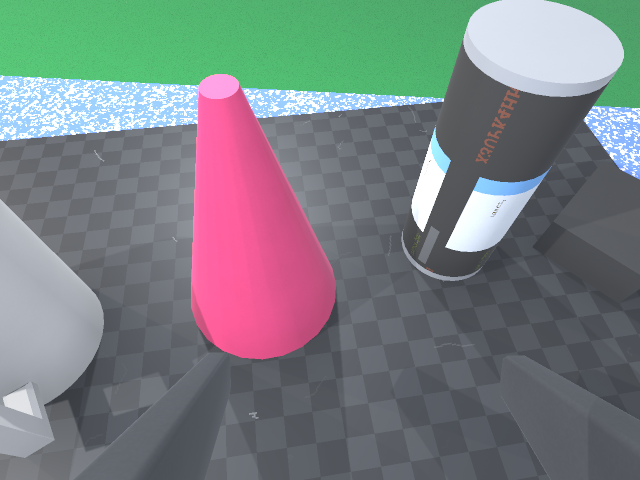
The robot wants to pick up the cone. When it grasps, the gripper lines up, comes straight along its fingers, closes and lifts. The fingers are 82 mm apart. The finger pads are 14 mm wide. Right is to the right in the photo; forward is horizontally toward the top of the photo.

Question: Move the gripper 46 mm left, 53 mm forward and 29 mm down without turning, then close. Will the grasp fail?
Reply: Yes.
